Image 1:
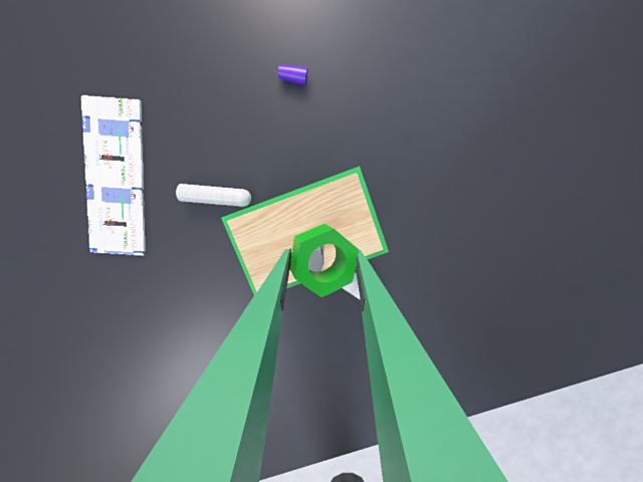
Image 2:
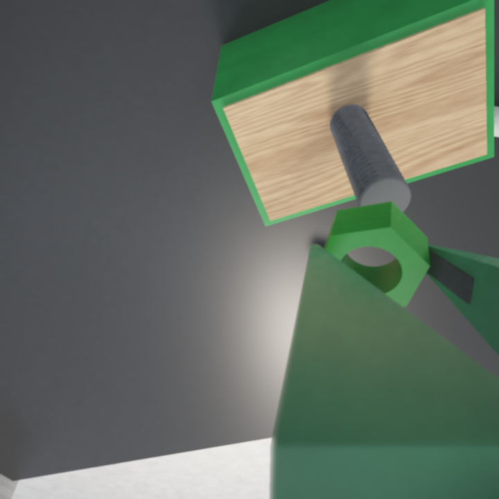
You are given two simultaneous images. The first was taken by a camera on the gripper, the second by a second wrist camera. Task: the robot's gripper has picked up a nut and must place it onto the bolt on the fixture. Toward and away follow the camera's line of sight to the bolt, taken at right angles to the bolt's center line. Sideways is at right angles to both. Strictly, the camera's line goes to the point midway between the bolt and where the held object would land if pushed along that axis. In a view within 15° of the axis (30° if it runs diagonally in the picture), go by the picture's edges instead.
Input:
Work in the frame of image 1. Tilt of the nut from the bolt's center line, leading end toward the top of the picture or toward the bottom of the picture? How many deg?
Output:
3° up
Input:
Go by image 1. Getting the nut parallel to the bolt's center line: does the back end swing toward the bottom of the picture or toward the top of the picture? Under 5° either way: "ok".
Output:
ok
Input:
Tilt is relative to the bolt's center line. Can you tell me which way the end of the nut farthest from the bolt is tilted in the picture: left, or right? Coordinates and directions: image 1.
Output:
Right
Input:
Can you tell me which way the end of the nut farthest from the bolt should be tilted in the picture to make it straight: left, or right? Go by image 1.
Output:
Left
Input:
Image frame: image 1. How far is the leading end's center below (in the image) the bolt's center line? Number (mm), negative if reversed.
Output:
-8.3
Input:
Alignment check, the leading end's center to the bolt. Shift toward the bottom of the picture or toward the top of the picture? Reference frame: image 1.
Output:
down
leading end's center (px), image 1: [318, 254]
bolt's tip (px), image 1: [308, 261]
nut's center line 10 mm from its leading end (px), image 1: [323, 259]
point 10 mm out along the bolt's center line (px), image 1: [307, 266]
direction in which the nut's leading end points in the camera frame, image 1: [-0.30, -0.19, 0.94]
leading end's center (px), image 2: [372, 243]
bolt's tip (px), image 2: [385, 201]
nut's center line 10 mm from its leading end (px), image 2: [370, 259]
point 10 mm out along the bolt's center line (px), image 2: [392, 216]
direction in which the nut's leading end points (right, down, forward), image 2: [0.28, -0.57, 0.77]
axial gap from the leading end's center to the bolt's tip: 15.5 mm
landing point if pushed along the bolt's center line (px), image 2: [363, 219]
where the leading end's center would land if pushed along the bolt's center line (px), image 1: [319, 249]
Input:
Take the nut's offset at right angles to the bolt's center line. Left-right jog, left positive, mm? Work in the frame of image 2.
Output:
-10.0 mm
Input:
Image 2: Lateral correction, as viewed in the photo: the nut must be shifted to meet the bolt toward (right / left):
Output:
Right
